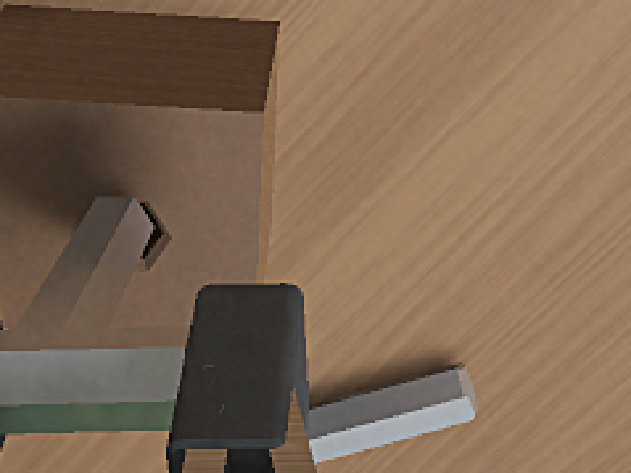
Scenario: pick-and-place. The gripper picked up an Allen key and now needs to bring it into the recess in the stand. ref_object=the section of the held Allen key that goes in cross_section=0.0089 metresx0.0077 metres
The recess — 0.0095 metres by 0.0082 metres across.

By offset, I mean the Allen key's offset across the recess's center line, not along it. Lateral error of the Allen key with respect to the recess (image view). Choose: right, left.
Left

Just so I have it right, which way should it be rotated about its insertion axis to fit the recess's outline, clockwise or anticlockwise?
Clockwise

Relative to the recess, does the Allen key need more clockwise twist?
Yes.

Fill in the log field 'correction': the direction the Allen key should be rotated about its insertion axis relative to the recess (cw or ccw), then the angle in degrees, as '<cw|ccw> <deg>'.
cw 5

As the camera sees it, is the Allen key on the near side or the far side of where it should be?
the near side

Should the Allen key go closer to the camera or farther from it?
Farther

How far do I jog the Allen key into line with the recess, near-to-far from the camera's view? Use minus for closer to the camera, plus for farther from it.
+2.7 mm

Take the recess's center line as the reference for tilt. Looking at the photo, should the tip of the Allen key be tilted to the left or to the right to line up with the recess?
To the left.

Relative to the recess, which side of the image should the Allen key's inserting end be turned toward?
Left

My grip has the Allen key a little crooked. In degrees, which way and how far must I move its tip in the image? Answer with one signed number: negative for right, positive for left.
4°

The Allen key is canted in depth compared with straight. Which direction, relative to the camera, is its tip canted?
Away from the camera

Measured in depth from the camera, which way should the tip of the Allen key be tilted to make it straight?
Toward the camera
